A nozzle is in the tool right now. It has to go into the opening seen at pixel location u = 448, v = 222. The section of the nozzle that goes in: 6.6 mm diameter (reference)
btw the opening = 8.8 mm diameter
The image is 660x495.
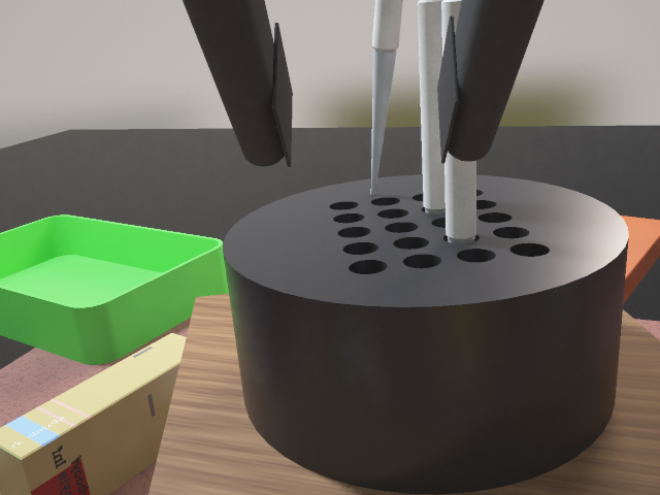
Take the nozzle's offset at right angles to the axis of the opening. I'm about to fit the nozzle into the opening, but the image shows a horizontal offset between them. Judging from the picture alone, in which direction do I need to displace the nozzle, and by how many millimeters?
Right, 21.0 mm.

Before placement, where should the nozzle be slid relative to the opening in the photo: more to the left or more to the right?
It should be slid more to the right.

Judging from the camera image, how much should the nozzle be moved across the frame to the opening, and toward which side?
21.0 mm toward the right

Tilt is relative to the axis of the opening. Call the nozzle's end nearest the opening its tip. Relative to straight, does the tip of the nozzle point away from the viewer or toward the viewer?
away

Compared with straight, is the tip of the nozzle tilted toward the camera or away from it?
The tip is tilted 6° away from the camera.

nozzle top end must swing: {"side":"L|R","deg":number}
{"side":"L","deg":8}

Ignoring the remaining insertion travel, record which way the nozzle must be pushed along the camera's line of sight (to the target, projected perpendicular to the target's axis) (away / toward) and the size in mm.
Toward, 30.2 mm

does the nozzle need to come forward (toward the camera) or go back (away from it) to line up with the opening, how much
forward, 30.2 mm
